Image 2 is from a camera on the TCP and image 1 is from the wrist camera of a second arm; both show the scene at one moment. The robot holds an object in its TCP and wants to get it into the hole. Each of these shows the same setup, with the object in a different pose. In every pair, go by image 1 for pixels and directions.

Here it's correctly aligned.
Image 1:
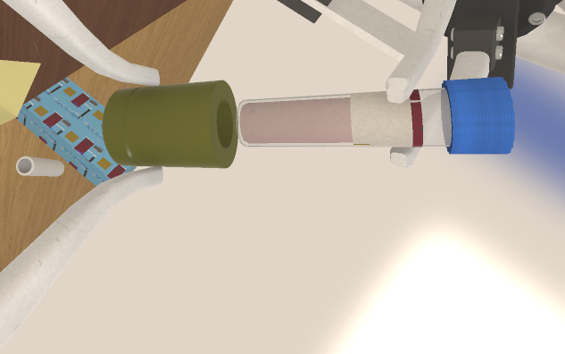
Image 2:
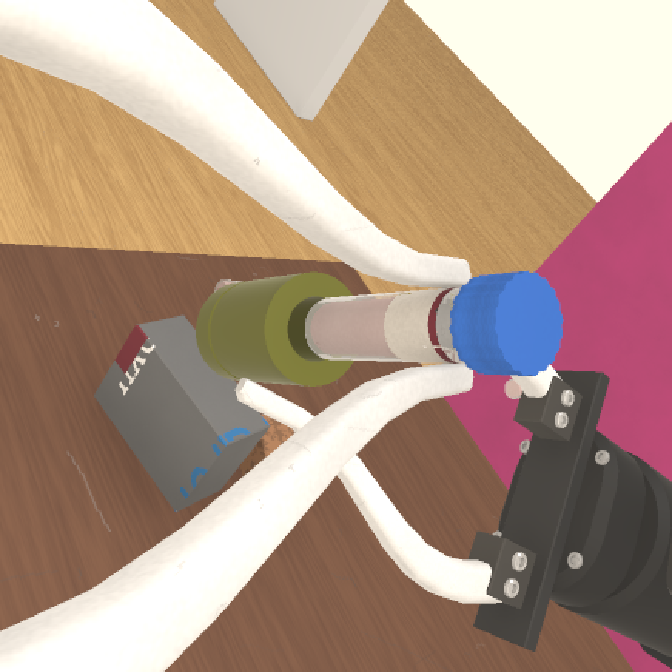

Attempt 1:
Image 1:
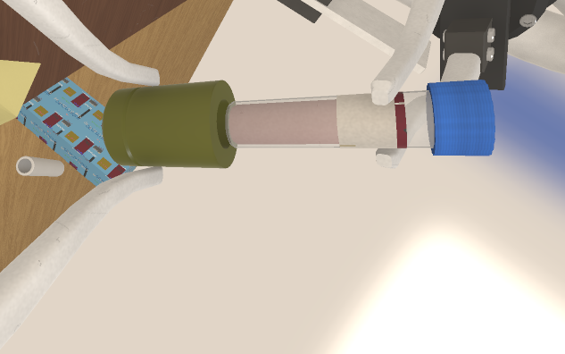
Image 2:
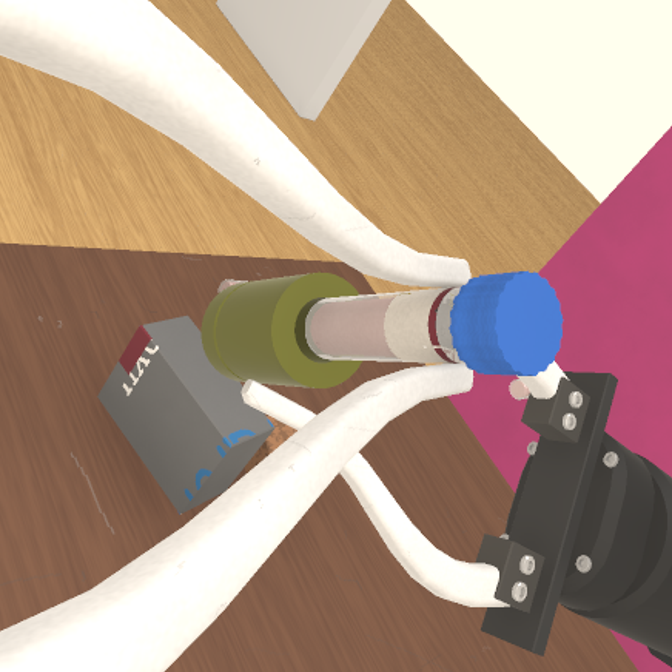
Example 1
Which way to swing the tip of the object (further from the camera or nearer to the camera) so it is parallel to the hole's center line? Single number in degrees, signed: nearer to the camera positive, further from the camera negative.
0

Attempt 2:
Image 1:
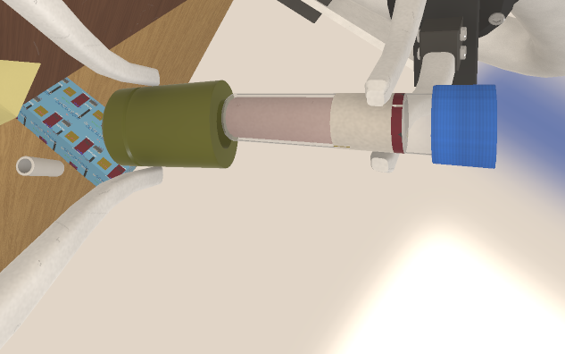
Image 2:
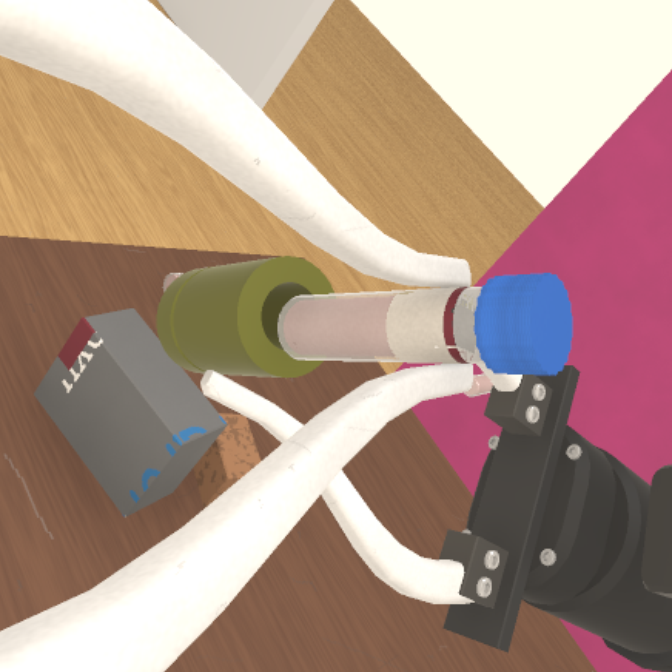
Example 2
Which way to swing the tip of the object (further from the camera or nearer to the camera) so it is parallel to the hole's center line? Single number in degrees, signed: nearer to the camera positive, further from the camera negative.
8

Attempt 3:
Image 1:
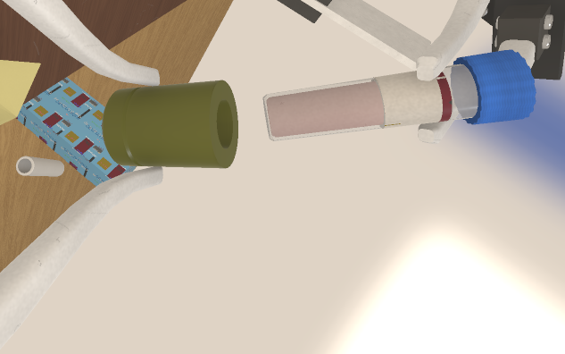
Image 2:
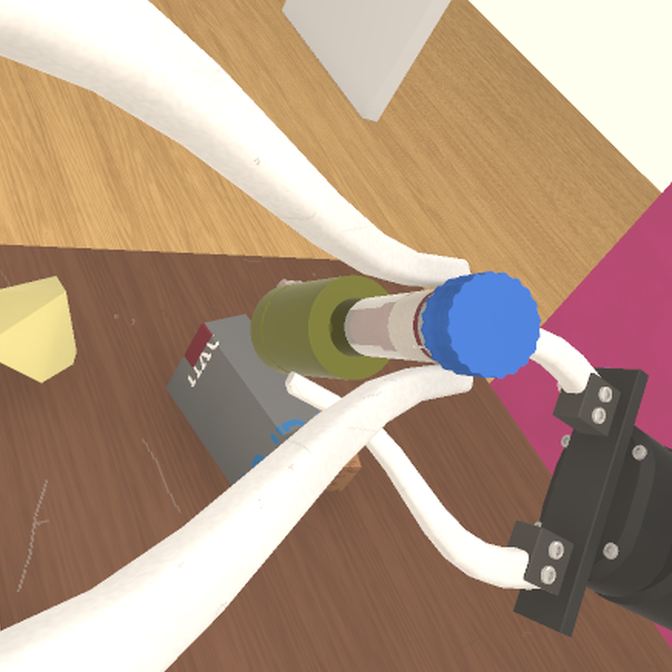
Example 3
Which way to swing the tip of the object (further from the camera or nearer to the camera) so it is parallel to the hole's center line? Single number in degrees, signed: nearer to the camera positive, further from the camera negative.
-10
